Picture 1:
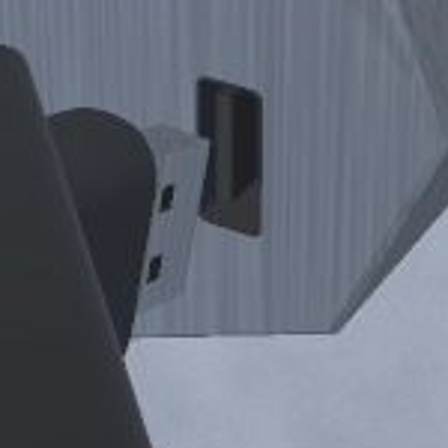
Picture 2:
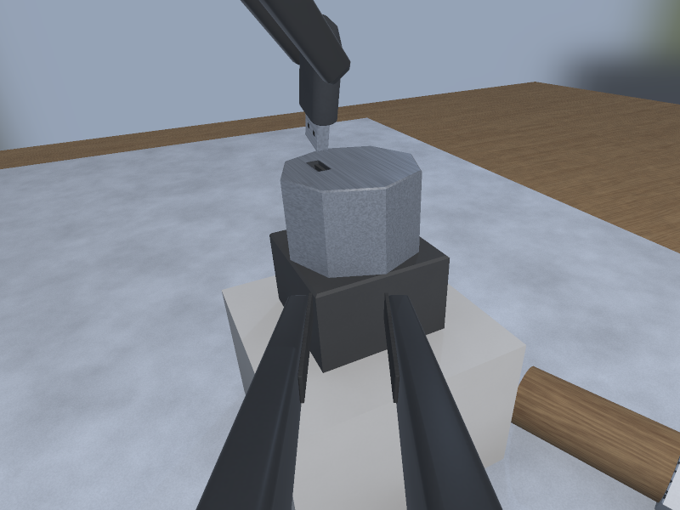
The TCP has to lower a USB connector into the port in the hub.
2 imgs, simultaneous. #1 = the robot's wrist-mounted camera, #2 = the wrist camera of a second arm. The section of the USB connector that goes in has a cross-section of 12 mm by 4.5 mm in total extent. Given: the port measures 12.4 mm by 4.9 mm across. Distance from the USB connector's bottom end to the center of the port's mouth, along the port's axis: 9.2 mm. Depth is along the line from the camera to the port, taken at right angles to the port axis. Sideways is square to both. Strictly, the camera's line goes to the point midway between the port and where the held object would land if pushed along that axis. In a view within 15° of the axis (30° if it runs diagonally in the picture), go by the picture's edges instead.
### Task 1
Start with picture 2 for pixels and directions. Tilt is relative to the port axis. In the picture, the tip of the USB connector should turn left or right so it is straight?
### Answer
right
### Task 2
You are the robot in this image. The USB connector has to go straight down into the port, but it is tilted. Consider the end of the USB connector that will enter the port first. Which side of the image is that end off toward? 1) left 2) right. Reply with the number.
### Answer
1
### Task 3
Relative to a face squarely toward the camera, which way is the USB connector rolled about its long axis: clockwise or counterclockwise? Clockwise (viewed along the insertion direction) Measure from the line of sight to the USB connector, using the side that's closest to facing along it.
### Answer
counterclockwise
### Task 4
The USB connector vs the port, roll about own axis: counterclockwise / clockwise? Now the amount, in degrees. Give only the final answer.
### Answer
1 deg clockwise
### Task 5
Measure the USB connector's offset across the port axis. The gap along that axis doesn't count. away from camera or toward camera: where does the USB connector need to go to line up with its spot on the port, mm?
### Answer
away from camera, 1 mm
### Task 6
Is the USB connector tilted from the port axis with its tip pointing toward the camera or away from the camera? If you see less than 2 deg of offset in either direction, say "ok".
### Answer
away
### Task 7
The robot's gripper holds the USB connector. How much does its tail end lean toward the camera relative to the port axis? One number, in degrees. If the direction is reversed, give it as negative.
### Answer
18
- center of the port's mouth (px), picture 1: [229, 157]
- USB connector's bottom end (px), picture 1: [171, 208]
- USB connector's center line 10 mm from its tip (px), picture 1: [102, 236]
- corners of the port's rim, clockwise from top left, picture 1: [200, 78], [258, 95], [257, 234], [200, 216]
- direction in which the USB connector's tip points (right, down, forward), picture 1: [0.58, -0.12, 0.81]
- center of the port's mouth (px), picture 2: [318, 165]
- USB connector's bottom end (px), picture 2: [316, 142]
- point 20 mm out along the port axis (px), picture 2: [314, 111]
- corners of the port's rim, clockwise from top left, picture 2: [306, 162], [318, 160], [330, 169], [318, 171]
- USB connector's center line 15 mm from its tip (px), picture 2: [318, 104]
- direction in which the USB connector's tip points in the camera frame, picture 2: [-0.09, 0.68, 0.72]
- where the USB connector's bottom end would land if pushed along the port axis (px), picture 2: [318, 166]
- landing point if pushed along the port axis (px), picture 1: [232, 150]
